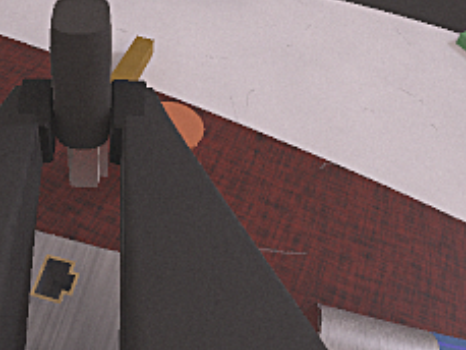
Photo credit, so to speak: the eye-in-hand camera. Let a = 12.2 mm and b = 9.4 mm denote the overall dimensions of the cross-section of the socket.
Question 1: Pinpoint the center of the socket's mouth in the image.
(53, 278)

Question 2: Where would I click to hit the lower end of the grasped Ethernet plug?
(85, 168)

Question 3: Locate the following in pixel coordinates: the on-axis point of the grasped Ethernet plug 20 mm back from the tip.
(83, 108)

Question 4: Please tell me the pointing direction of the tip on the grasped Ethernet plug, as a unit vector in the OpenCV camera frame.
[-0.03, 0.67, 0.74]

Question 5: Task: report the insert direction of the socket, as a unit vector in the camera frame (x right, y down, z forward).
[-0.03, 0.67, 0.74]

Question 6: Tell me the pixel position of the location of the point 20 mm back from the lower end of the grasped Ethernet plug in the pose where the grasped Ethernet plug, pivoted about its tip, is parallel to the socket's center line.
(83, 108)

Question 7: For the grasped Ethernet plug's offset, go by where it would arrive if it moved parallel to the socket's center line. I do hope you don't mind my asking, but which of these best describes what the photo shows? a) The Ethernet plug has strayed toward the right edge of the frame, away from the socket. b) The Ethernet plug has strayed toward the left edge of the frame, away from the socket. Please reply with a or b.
a

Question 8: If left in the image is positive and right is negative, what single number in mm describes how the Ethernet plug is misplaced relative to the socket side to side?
-11.3 mm

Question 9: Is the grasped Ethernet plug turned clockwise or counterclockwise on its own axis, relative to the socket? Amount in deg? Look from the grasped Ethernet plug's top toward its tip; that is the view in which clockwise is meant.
15 deg counterclockwise

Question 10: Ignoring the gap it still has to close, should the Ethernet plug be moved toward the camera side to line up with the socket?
Yes

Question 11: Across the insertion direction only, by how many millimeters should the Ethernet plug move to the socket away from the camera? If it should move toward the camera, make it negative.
-12.0 mm
